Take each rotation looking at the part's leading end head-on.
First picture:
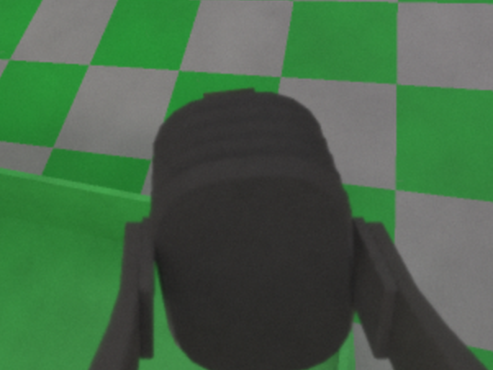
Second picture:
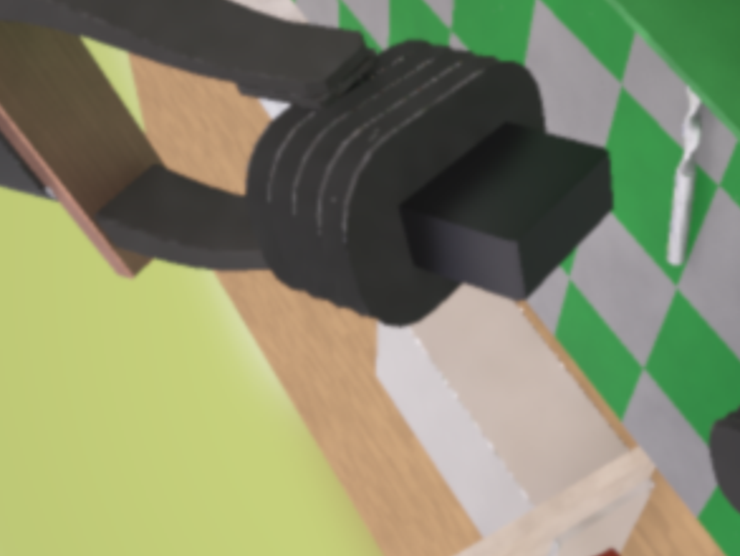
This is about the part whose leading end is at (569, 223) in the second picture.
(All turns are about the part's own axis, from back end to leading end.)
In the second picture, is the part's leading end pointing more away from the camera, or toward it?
Toward
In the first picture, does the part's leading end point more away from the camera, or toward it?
Away
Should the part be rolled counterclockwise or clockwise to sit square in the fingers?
Counterclockwise
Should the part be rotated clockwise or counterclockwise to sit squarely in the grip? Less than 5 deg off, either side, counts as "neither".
Counterclockwise
